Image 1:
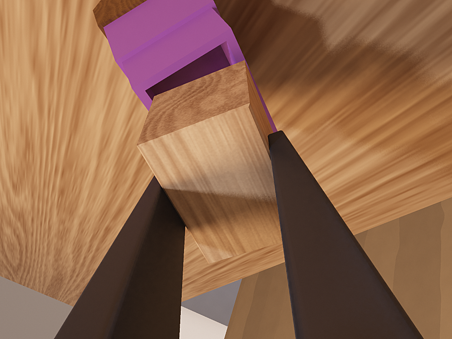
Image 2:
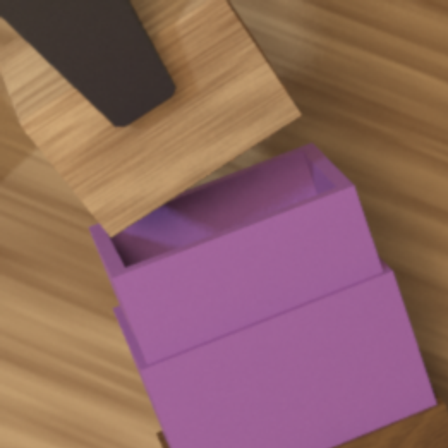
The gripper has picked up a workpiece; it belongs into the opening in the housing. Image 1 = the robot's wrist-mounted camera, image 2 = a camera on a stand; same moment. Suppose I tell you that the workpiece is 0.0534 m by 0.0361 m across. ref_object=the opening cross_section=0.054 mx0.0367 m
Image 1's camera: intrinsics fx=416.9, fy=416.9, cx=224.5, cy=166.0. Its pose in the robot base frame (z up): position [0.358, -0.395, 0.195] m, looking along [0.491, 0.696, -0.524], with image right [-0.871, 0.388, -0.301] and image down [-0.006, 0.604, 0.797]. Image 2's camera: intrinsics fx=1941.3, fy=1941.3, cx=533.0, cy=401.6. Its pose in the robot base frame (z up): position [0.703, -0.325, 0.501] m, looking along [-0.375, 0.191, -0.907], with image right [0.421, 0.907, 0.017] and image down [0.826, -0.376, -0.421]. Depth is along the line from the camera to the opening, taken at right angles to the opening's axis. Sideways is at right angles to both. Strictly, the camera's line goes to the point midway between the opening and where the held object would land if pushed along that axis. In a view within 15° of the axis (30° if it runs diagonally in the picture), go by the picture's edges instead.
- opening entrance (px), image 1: (214, 114)
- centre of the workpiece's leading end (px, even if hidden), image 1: (226, 137)
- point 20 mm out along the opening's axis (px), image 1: (230, 140)
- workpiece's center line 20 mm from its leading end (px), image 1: (226, 164)
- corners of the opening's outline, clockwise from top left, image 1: (144, 90), (226, 40), (270, 133), (204, 173)
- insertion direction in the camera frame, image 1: [-0.34, -0.61, 0.72]
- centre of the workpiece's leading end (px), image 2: (189, 141)
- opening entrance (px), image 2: (217, 207)
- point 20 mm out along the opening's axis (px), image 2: (190, 132)
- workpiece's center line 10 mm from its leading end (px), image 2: (167, 112)
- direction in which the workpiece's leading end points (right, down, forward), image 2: [0.39, 0.61, 0.68]
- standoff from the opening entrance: 18.2 mm
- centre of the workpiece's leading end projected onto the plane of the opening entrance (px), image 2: (214, 209)
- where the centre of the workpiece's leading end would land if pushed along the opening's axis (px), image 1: (211, 113)
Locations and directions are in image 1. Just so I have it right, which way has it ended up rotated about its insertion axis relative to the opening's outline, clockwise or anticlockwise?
Clockwise
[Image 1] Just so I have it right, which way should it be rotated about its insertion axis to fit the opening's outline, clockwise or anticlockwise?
Anticlockwise
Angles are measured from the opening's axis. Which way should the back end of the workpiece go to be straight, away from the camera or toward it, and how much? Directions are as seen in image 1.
Away from the camera, 15.7 degrees.
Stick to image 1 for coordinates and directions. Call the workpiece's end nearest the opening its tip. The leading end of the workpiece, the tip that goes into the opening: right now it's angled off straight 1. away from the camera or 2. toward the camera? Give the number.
1
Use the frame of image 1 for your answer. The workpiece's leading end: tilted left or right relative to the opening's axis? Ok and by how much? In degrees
right, 14.4°
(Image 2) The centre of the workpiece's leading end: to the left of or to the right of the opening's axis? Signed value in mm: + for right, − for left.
-0.9
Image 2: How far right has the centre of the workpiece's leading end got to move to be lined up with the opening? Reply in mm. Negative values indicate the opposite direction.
0.9
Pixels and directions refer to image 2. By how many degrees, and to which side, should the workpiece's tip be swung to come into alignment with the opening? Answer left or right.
13.6 degrees, left
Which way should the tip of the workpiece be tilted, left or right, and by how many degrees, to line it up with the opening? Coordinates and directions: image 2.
Left, 13.6 degrees
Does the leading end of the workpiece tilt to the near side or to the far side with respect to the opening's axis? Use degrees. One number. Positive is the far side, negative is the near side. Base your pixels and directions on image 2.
16.3
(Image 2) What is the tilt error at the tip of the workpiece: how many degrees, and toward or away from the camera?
16.3° away from the camera
